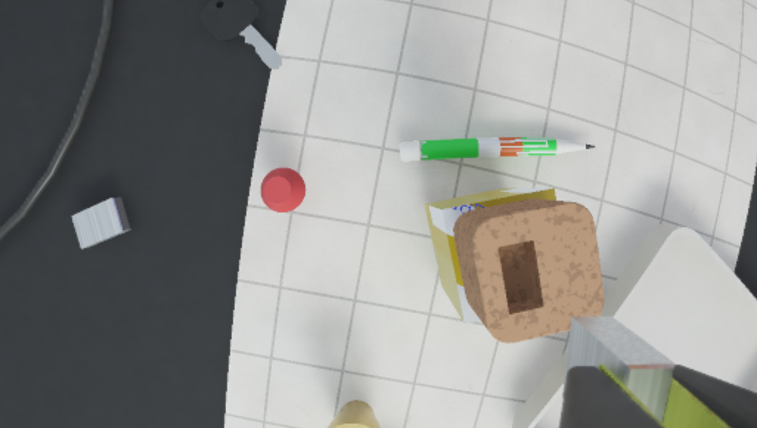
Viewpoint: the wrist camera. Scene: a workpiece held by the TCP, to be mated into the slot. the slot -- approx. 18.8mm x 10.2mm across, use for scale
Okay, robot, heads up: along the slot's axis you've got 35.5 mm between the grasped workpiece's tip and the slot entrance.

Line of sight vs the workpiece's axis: 30 deg

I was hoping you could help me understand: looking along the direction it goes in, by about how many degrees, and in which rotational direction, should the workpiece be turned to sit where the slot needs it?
12° counterclockwise

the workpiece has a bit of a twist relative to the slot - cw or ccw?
cw

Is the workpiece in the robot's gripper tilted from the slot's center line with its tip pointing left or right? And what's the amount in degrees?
2 deg right
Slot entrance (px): (521, 277)
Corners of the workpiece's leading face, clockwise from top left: (573, 318), (608, 318), (598, 392), (563, 393)

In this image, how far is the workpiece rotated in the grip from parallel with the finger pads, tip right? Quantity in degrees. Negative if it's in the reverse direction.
0

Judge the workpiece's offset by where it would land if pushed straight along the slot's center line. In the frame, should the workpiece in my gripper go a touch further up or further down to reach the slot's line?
up

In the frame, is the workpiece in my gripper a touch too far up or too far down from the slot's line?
down
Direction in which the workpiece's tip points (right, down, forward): [0.03, -0.31, 0.95]
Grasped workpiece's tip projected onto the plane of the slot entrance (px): (537, 314)

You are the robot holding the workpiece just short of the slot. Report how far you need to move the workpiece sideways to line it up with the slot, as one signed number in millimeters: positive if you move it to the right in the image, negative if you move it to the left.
-5.4 mm

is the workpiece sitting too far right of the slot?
yes
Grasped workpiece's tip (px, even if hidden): (586, 356)
